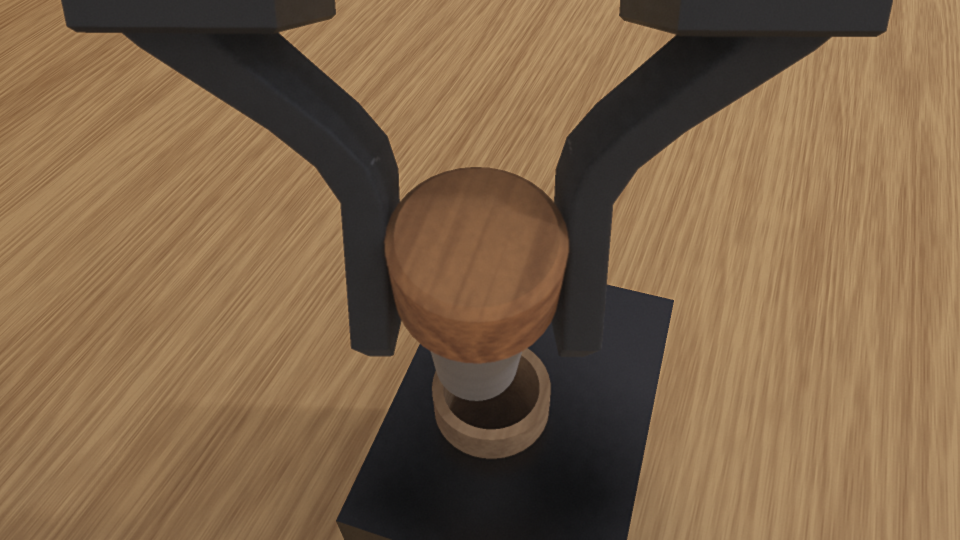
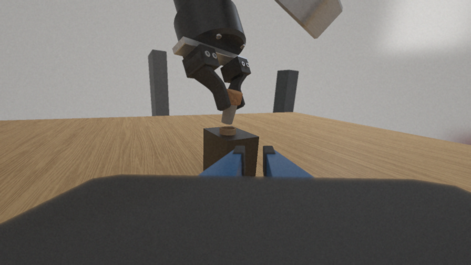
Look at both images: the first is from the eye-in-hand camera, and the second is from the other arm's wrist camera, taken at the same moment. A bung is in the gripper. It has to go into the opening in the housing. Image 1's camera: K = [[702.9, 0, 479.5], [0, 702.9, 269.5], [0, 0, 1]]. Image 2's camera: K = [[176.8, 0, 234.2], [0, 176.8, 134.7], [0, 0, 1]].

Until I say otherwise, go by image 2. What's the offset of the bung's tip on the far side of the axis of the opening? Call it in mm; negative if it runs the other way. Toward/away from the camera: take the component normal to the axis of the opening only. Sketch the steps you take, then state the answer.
Image 2: tip at [226, 122], opening at [227, 128]
Image 1: tip at [476, 361], opening at [491, 386]
Let g be the gap along the axis, d the offset away from image 2's camera, and s the offset to the right in image 2
s ≈ -1.4 mm
In image 2 it looks 5.6 mm out along the axis: 0.97 g + 0.23 d = 5.6
In image 1 it looks -2.0 mm across the axis (right is positive): 0.77 d + 0.64 s = -2.0
Solving: g = 6.1 mm, d = -1.4 mm
Answer: -1.4
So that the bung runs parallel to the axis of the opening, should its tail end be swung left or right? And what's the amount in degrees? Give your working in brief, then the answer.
Tip at [226, 122]
30 mm back along its center line: [233, 92]
If it were straight, that would be at [228, 91]
The difference has a component of 5.2 px right
At about 1.05 px/mm, that's 5.2 / 1.05 = 5.0 mm
Its tail end leans asin(5.0 / 30) = 10° that way, so its tip points left
Answer: left, 10°
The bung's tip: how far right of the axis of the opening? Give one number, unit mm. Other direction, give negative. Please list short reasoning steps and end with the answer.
Tip at [226, 122], opening at [227, 128]
Gap along the axis ≈ 6.1 mm
Pushed straight in, it lands at [226, 128]
Its miss has a component of 1.4 px left
Scale that way ≈ 0.98 px/mm
Offset = 1.4 / 0.98 = 1.4 mm
Answer: -1.4
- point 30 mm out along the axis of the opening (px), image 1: [488, 242]
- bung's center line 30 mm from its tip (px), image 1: [476, 244]
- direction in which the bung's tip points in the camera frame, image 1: [-0.01, 0.50, 0.86]
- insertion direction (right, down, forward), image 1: [0.02, 0.66, 0.75]
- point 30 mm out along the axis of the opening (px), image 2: [229, 98]
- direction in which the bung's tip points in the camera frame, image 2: [-0.22, 0.91, 0.35]
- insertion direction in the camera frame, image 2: [-0.05, 0.96, 0.26]
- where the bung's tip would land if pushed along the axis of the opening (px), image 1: [477, 385]
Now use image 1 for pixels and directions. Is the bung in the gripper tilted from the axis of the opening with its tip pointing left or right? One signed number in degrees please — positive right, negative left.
-1
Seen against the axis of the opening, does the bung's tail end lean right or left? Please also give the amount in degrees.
right, 1°
